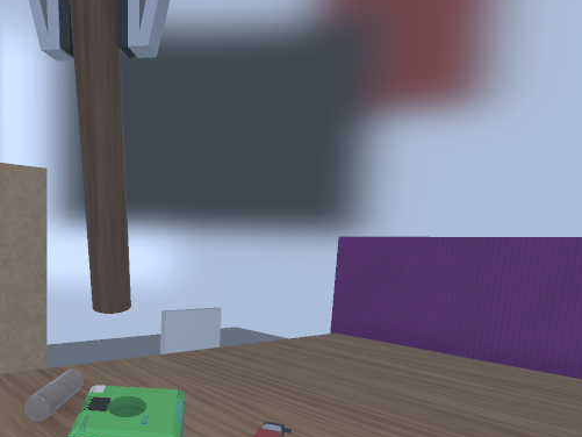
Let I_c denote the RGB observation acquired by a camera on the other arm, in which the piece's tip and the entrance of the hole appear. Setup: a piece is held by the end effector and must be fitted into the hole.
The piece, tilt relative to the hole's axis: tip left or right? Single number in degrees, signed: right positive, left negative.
+1
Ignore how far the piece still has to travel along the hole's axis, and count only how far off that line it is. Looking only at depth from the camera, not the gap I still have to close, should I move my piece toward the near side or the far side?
Toward the near side.
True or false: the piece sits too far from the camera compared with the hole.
True
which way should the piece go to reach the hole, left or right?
right
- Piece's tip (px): [111, 306]
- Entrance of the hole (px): [127, 406]
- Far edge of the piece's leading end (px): [111, 300]
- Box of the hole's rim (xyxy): [107, 396, 146, 417]
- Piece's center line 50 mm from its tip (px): [96, 39]
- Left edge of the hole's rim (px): [107, 407]
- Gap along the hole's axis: 21.8 mm
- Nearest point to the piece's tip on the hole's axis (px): [124, 314]
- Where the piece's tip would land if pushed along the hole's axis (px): [115, 395]
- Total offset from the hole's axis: 5.6 mm
